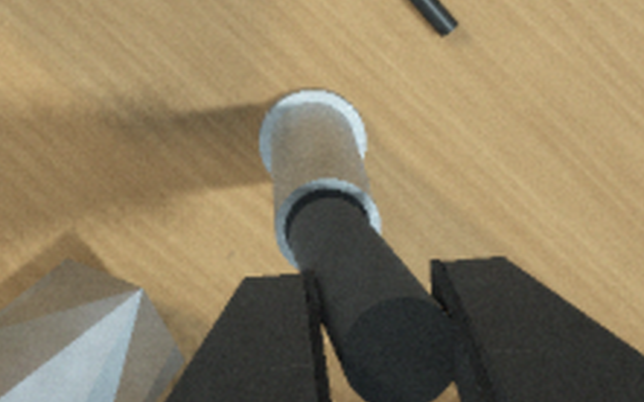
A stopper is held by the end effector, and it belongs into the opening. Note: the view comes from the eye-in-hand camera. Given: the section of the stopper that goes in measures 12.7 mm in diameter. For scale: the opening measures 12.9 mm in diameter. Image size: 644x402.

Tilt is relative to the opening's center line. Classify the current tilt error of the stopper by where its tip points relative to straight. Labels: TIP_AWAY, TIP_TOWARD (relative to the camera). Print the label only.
TIP_AWAY

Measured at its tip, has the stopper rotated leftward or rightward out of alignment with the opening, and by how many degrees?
Leftward, 7°
